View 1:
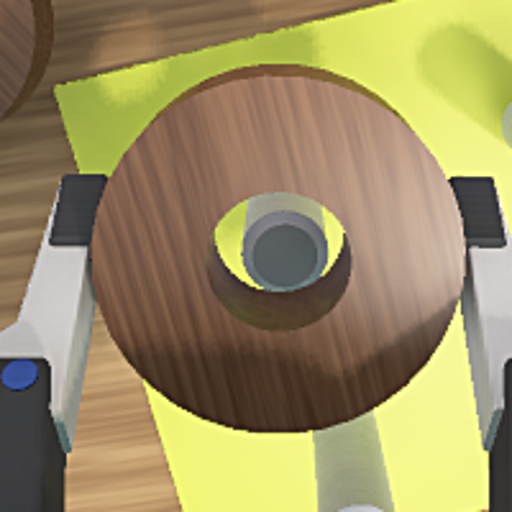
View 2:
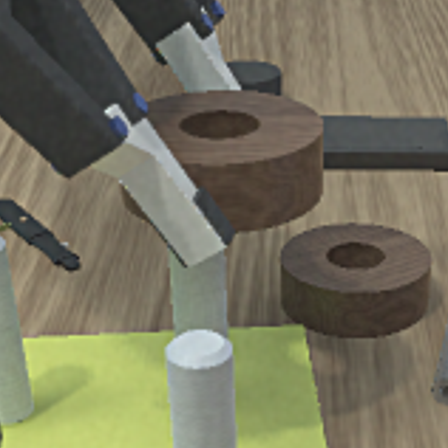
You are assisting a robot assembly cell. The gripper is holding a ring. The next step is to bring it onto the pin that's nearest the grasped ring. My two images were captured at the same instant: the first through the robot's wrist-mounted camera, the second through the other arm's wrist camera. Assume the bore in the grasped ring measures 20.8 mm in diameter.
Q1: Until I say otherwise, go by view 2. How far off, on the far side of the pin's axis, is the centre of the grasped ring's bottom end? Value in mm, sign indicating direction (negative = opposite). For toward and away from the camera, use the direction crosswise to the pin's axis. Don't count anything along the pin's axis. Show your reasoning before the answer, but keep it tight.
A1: View 2: leading end at (222, 190), pin at (195, 230)
View 1: leading end at (279, 230), pin at (285, 256)
Let g be the gap along the axis, d the offset away from view 2's camera, and s the offset to the right in view 2
s ≈ 7.9 mm
In view 2 it looks 10.2 mm out along the axis: 0.9 g + 0.43 d - 0.01 s = 10.2
In view 1 it looks -0.9 mm across the axis (right is positive): -0.97 d - 0.23 s = -0.9
Solving: g = 11.9 mm, d = -0.9 mm
Final answer: -0.9

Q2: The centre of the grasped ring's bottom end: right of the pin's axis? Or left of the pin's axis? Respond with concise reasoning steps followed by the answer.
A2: Leading end at (222, 190), pin at (195, 230)
Gap along the axis ≈ 11.8 mm
Pushed straight on, it lands at (224, 230)
Its miss has a component of 29.0 px right
Scale that way ≈ 3.68 px/mm
Offset = 29.0 / 3.68 = 7.9 mm
Final answer: right

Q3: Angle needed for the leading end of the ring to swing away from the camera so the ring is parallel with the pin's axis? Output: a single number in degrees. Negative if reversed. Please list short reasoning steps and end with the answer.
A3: Leading end at (222, 190)
10 mm back along its center line: (220, 155)
If it were straight, that would be at (220, 155)
The difference has a component of 0.0 px farther from the camera
At about 1.44 px/mm, that's 0.0 / 1.44 = 0.0 mm
Its tail end leans asin(0.0 / 10) = 0° that way
Final answer: 0
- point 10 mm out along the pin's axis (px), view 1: (285, 273)
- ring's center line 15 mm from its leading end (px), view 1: (279, 256)
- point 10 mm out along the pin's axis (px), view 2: (193, 196)
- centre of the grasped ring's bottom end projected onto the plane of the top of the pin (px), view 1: (279, 212)
